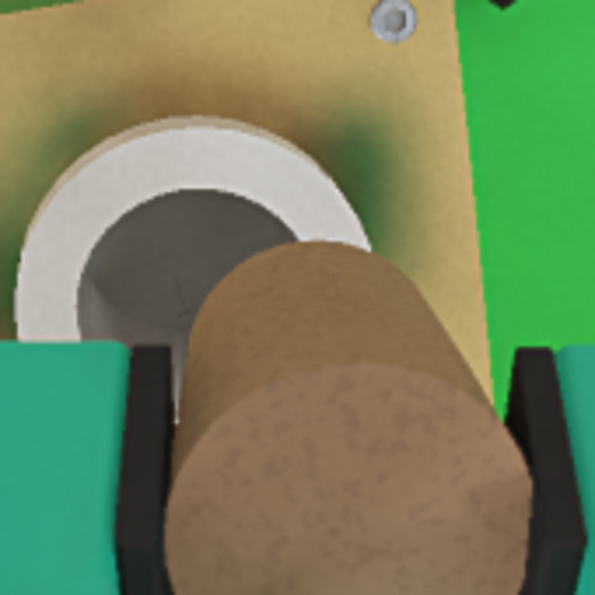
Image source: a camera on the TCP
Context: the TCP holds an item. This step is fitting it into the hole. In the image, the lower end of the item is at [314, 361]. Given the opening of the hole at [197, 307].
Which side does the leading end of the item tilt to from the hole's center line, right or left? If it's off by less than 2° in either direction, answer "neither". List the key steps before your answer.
Leading end at [314, 361]
20 mm back along its center line: [340, 482]
If it were straight, that would be at [357, 464]
The difference has a component of 21.1 px left
At about 16.41 px/mm, that's 21.1 / 16.41 = 1.3 mm
Its back end leans asin(1.3 / 20) = 4° that way, so its leading end points right
So: right
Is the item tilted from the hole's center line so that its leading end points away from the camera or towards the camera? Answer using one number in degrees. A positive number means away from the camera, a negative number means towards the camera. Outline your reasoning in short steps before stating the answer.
If it were straight, the item would be seen about 20° from end-on
It's seen about 22° from end-on
Its back end leans 22 - 20 = 2° away from the camera, so its leading end points towards the camera
So: -2
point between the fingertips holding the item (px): [338, 452]
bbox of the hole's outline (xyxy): [76, 188, 318, 421]
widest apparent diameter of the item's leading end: 253 px
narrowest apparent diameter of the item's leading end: 233 px
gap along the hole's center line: 23.7 mm
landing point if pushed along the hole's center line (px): [278, 275]
